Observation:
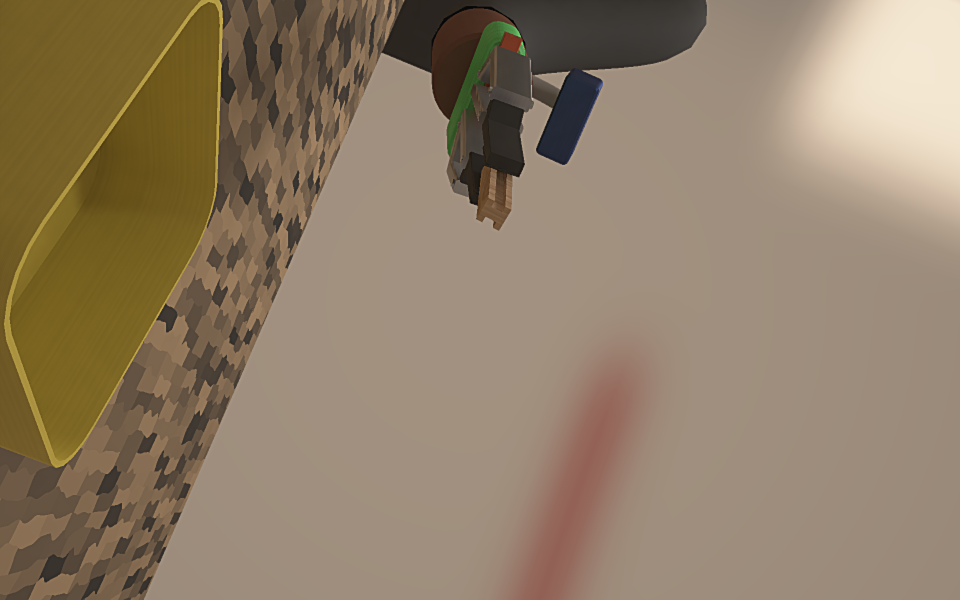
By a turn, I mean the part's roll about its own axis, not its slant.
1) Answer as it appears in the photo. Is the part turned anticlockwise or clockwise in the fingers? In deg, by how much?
Clockwise, 7 degrees
